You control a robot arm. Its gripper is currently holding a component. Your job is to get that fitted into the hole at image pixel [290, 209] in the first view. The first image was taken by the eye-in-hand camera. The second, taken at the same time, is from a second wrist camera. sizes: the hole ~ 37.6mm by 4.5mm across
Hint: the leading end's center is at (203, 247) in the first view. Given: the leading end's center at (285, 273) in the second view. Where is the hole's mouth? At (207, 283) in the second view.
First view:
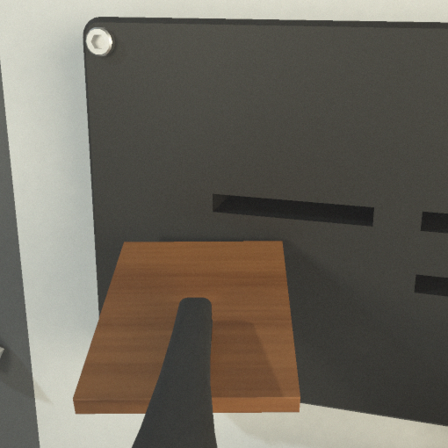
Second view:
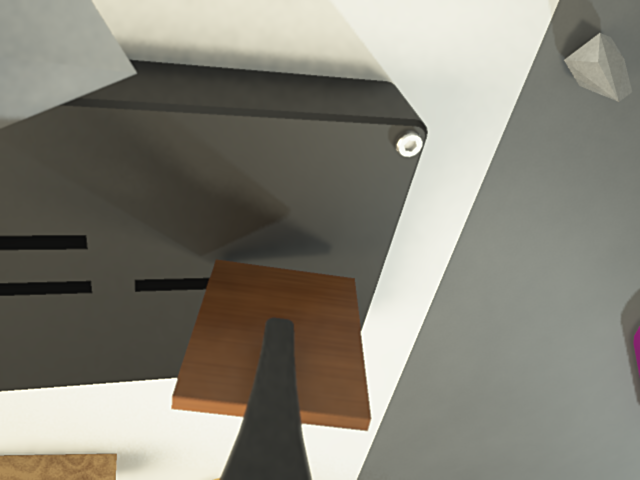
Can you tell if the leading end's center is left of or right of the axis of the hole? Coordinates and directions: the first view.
left
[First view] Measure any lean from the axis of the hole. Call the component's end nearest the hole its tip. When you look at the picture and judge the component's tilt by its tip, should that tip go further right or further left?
The tip should go further right.
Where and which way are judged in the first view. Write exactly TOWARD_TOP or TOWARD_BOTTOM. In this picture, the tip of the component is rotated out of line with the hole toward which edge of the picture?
TOWARD_TOP
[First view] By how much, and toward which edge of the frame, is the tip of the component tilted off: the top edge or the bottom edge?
11° toward the top edge
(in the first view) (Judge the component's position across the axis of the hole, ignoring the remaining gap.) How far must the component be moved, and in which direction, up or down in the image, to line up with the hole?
8.6 mm up
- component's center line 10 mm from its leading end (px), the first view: (201, 271)
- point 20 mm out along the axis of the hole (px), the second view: (214, 340)
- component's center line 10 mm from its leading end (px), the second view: (283, 295)
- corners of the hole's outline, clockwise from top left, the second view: (134, 279), (276, 275), (274, 287), (134, 291)
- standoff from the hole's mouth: 6.5 mm
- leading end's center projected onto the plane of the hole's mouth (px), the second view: (280, 257)
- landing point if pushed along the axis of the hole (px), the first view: (211, 238)
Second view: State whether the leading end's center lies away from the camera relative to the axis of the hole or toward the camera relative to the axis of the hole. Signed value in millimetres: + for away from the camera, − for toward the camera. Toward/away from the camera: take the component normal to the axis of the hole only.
-4.5
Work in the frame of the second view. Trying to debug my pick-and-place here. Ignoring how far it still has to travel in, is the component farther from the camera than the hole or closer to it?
Closer
